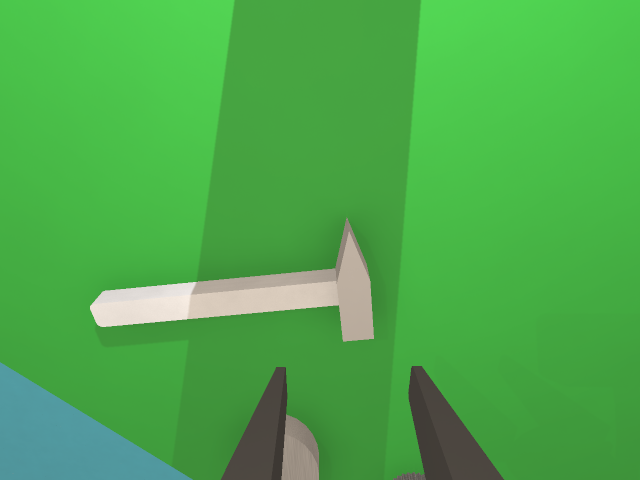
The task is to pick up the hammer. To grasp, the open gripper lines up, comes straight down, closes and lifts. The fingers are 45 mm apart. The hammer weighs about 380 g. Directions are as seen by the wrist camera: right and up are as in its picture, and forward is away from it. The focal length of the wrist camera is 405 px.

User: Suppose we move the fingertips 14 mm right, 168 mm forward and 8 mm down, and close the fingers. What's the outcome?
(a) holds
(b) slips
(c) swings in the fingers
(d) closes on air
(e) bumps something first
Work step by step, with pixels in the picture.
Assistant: Open fingertips: [322, 316] and [379, 315]
Their height above the table: 14 mm
Way in: clear.
The fingers overlap it by 10 mm from their tips.
Width at the pads: 24 mm
Once gripped, the pads press on it head-on.
Weight: about 380 g
Center of mass: [337, 291], 25 mm horizontally from the middle of where it's gripped
The pads can hold that.
Answer: a

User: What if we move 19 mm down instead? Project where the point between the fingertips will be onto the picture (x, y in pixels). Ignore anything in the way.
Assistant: [349, 433]

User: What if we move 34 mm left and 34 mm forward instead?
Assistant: [266, 353]
